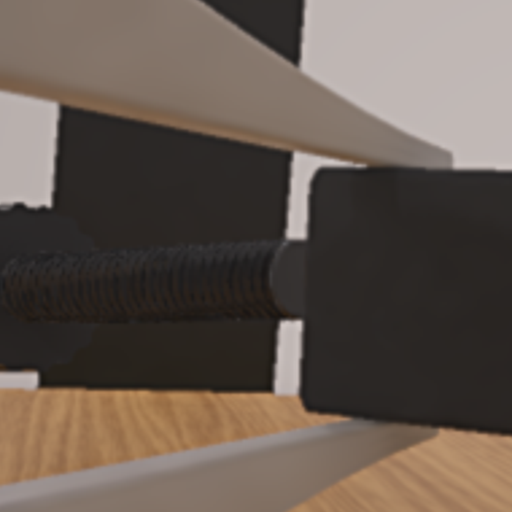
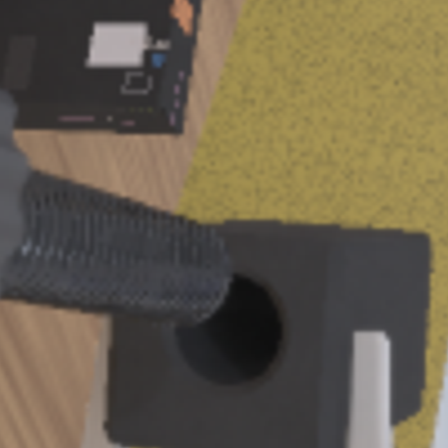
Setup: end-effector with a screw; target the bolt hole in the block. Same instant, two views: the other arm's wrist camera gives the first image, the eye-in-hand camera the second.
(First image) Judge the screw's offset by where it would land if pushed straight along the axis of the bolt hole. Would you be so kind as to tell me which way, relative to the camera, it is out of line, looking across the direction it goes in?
Away from the camera

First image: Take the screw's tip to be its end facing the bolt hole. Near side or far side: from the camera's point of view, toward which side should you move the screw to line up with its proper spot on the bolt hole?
Near side

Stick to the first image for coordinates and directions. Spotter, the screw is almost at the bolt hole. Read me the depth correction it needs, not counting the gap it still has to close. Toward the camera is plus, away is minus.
+10 mm

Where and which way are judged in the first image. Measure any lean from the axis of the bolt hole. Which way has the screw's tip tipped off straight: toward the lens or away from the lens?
Toward the lens, by 8°.

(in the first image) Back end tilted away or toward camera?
away

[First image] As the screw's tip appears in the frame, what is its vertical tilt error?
Tip tilted up

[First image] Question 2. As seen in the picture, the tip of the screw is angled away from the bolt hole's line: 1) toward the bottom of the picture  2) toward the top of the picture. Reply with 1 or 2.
2
